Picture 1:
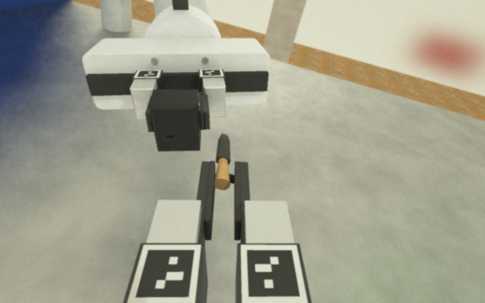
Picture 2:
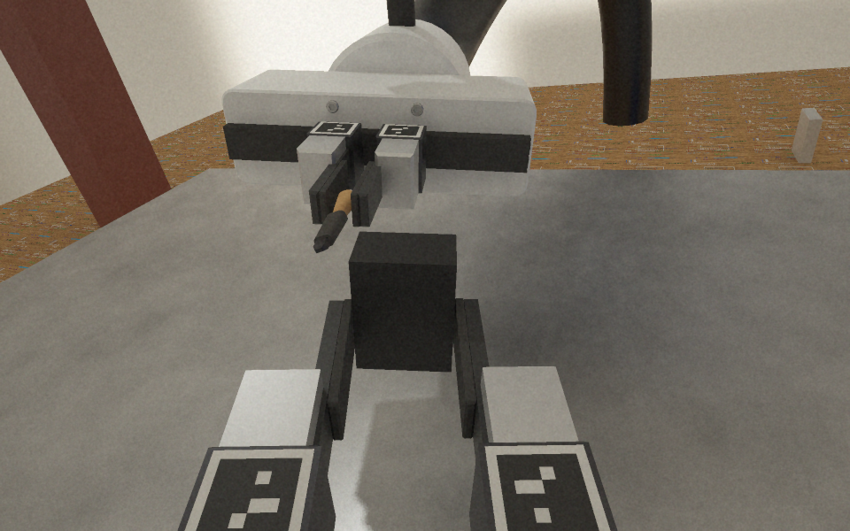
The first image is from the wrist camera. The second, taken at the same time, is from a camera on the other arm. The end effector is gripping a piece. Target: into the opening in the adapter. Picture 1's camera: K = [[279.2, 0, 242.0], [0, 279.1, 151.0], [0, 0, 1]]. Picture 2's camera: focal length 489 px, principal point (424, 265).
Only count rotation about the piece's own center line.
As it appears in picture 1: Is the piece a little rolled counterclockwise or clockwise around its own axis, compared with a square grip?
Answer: clockwise
